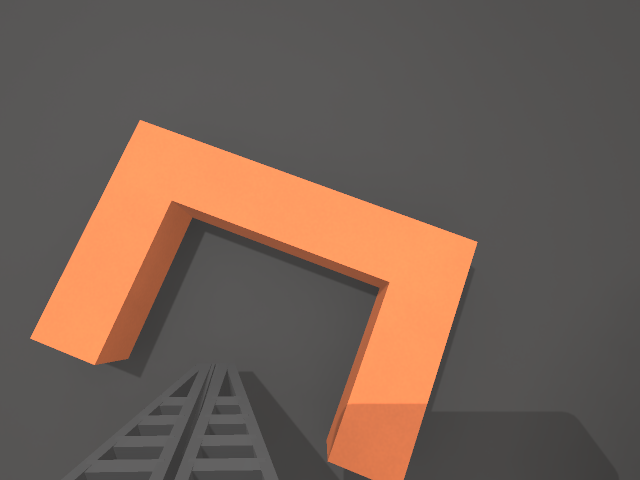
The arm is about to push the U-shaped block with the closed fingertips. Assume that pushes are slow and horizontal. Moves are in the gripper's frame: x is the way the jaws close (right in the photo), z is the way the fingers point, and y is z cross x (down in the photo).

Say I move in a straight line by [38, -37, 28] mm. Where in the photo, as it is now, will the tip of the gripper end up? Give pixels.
[365, 196]

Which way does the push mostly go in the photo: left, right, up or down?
up

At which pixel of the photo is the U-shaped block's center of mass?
[273, 266]

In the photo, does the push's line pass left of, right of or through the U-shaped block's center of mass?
Right of it

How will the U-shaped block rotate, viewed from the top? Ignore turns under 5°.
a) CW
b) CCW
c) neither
b
